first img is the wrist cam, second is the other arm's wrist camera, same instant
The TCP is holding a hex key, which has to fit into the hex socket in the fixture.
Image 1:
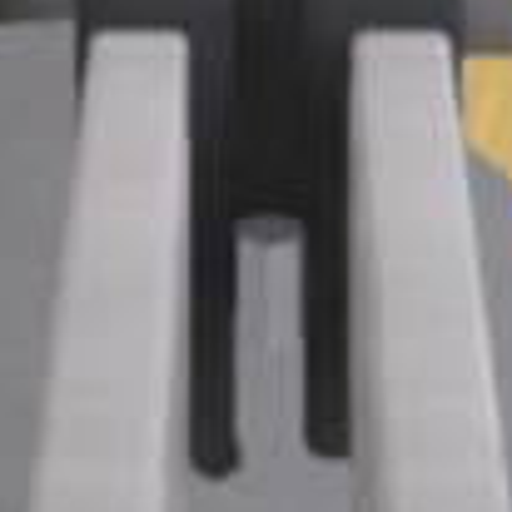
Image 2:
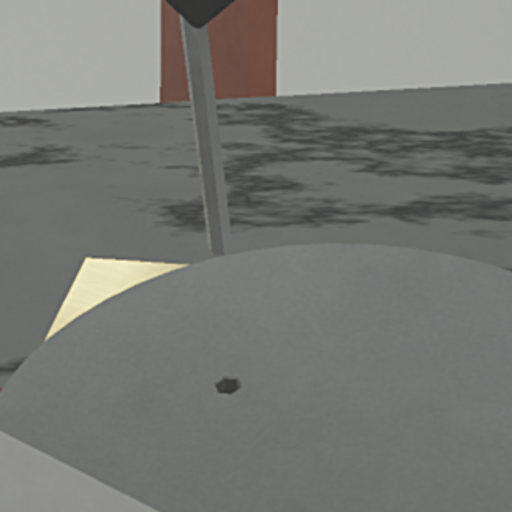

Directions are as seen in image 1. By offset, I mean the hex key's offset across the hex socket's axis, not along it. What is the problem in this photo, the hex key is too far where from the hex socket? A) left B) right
B
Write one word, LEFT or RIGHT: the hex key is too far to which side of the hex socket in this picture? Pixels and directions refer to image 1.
RIGHT
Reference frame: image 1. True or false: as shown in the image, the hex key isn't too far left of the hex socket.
True
